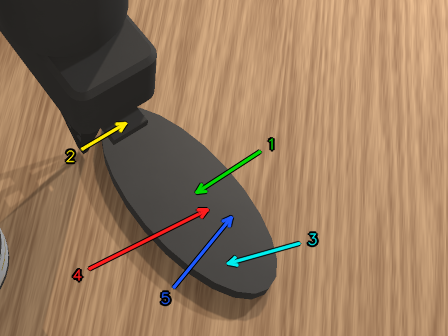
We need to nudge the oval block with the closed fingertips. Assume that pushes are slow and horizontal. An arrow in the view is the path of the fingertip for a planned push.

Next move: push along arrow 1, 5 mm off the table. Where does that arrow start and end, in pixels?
From [259, 151] to [197, 192]

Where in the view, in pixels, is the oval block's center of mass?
[185, 198]

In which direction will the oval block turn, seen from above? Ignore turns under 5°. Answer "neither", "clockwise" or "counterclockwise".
neither
